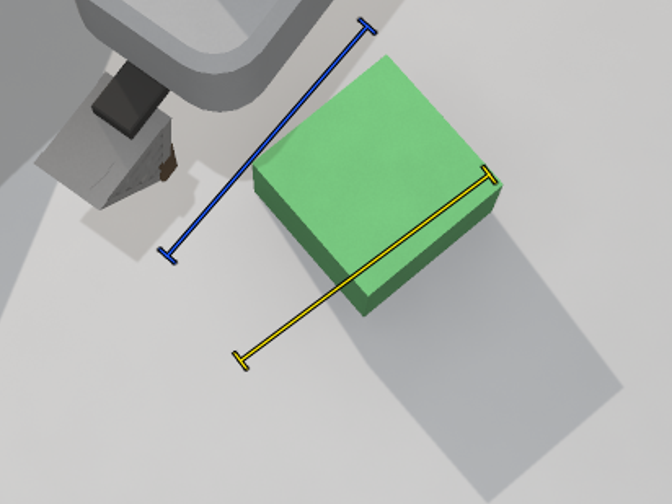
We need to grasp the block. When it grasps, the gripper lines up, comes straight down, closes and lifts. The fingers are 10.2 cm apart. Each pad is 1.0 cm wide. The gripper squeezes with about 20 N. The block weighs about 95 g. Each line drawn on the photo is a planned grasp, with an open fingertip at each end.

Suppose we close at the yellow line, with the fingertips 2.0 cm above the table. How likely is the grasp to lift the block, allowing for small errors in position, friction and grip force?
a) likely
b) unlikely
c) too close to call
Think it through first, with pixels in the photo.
Open fingertips: [240, 360] and [489, 174]
Way in: clear.
The fingers overlap it by 1.2 cm from their tips.
Width at the pads: 5.7 cm
Once gripped, the pads press on it about 5° from head-on.
Weight: about 95 g
Center of mass: [375, 187], 2.0 cm horizontally from the middle of where it's gripped
The pads can hold that.
Answer: a
